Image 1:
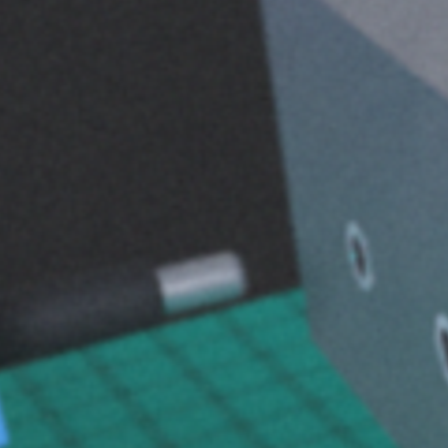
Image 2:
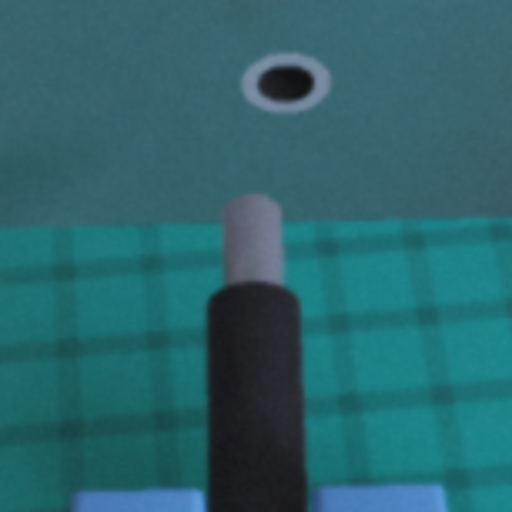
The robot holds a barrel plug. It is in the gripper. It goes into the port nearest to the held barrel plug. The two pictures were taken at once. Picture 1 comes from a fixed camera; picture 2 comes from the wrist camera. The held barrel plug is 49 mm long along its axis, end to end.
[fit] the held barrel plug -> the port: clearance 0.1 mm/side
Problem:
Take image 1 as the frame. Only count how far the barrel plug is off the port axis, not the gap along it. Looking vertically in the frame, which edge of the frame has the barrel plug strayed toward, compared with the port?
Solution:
The top edge
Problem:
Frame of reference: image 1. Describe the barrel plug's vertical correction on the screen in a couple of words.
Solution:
Move it down
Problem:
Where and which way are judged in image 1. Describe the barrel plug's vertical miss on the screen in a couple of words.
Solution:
Too far up
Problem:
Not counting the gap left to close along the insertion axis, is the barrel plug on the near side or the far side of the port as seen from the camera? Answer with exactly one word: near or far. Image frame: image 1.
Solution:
far
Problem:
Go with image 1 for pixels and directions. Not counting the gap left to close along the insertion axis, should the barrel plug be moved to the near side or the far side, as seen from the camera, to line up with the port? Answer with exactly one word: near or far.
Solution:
near
